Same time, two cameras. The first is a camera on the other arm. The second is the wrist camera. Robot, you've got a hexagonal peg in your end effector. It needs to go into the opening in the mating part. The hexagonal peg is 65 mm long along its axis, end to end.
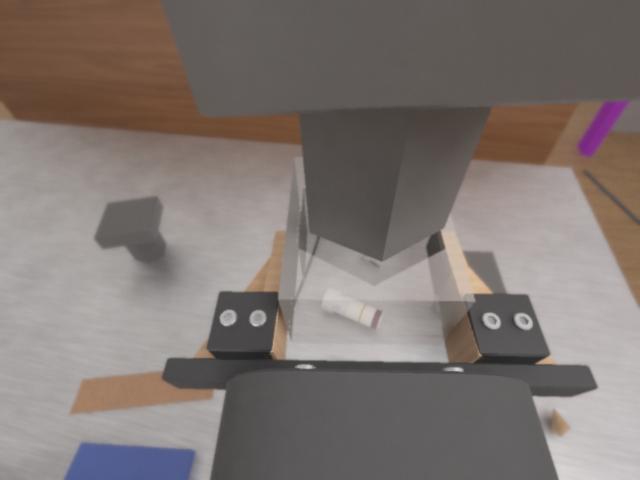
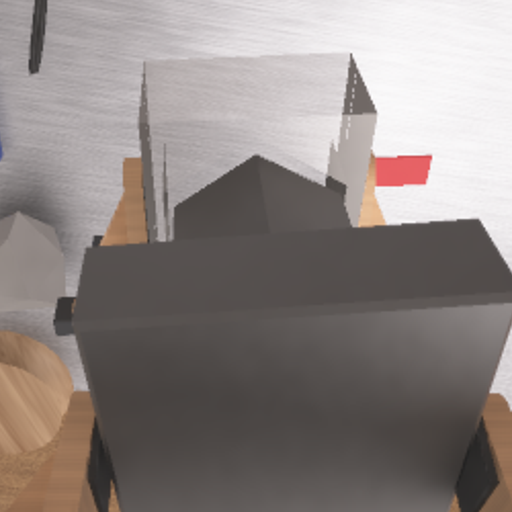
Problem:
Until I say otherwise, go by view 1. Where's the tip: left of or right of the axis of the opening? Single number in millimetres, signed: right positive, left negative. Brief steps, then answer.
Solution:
Tip at (371, 205), opening at (368, 216)
Gap along the axis ≈ 3.7 mm
Pushed straight in, it lands at (370, 214)
Its miss has a component of 1.6 px right
Scale that way ≈ 3.39 px/mm
Offset = 1.6 / 3.39 = 0.5 mm
Answer: 0.5
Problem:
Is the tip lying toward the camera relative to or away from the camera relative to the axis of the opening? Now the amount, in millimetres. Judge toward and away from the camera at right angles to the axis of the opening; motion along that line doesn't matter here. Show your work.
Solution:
View 1: tip at (371, 205), opening at (368, 216)
View 2: tip at (256, 240), opening at (252, 234)
Let g be the gap along the axis, d the offset away from view 1's camera, and s the offset to the right in view 1
s ≈ 0.5 mm
In view 1 it looks 3.2 mm out along the axis: 0.66 g + 0.75 d = 3.2
In view 2 it looks 1.4 mm out along the axis: 0.56 g - 0.79 d + 0.25 s = 1.4
Solving: g = 3.7 mm, d = 1.0 mm
Answer: away, 1.0 mm
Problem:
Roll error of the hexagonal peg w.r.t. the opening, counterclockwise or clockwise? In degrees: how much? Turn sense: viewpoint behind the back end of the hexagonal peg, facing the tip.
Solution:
counterclockwise, 3°
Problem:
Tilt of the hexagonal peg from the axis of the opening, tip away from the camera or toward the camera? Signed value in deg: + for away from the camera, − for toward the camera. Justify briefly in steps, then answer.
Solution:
If it were straight, the hexagonal peg would be seen about 43° from end-on
It's seen about 46° from end-on
Its back end leans 46 - 43 = 3° away from the camera, so its tip points toward the camera
Answer: -3
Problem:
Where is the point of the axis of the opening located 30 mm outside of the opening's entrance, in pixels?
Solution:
(380, 128)
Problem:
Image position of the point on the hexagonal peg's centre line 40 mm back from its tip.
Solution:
(390, 58)
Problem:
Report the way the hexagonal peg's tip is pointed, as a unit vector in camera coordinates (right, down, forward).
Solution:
[0.03, 0.64, 0.77]
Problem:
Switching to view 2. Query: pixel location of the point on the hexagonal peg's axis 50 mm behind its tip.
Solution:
(278, 392)
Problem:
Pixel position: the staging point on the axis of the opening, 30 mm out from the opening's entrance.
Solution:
(263, 319)
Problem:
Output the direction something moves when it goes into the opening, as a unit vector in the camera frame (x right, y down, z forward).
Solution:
[0.00, -0.75, 0.67]
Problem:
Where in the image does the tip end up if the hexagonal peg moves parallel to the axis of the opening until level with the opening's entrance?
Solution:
(255, 231)
